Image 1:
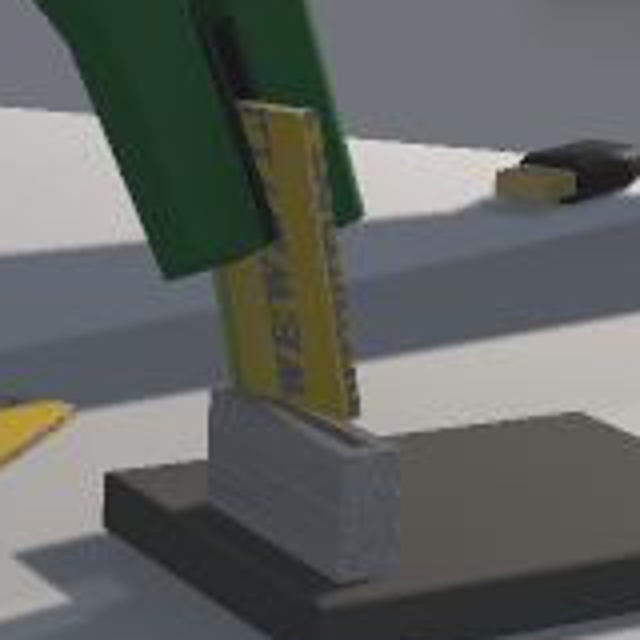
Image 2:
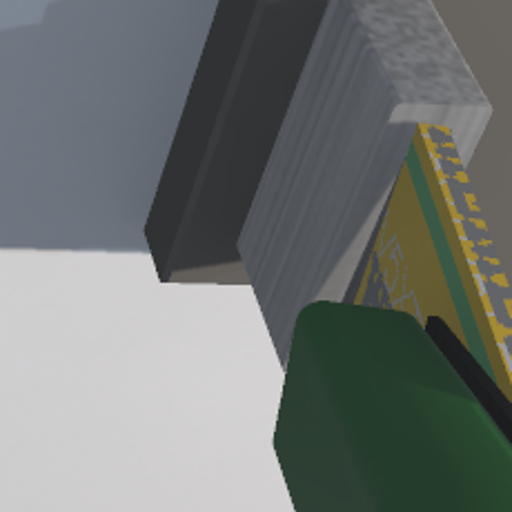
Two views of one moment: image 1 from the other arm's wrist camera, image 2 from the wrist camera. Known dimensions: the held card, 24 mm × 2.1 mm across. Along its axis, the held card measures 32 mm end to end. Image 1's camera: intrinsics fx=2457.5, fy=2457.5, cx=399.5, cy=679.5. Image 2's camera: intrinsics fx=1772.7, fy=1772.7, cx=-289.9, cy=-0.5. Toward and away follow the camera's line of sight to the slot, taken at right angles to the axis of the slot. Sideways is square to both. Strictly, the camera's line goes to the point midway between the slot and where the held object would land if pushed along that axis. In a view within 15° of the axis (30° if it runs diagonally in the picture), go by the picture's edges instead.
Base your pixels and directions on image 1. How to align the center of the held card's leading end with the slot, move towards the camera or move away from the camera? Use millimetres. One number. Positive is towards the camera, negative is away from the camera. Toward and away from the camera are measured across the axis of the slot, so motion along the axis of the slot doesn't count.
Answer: 0.7

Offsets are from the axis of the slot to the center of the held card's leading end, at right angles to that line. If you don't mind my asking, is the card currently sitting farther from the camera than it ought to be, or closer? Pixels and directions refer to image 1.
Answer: farther

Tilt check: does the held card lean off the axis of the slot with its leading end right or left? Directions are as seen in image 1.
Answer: right

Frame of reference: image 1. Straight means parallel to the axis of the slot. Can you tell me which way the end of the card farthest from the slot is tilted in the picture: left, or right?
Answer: Left

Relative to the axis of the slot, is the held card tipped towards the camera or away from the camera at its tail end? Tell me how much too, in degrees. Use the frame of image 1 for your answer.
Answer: 1° towards
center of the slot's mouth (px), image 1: (302, 415)
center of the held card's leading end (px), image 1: (294, 400)
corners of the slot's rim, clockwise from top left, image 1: (236, 387), (256, 385), (372, 445), (352, 447)
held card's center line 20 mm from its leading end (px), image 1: (265, 218)
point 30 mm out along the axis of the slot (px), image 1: (314, 135)
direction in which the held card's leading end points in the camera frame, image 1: [0.13, 0.91, 0.39]
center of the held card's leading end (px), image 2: (385, 251)
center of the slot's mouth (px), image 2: (381, 248)
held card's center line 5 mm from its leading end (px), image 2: (399, 296)
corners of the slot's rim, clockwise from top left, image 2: (417, 128), (451, 130), (348, 355), (317, 354)
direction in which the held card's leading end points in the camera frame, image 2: [0.12, -0.53, 0.84]
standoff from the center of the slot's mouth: 1.4 mm
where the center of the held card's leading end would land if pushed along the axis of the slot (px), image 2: (379, 238)
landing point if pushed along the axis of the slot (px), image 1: (293, 413)
